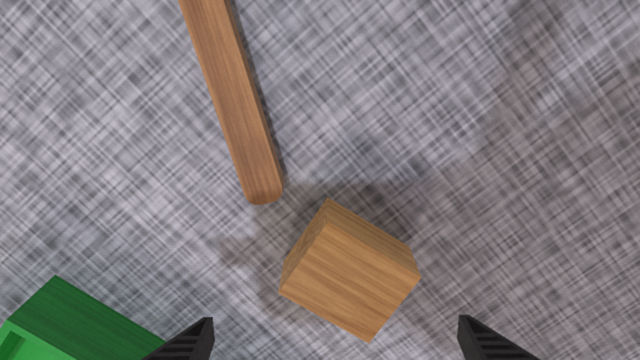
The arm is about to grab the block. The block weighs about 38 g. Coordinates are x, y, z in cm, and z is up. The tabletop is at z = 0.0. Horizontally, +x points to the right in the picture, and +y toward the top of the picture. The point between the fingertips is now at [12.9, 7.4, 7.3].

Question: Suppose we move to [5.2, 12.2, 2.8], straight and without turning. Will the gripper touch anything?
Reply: No.
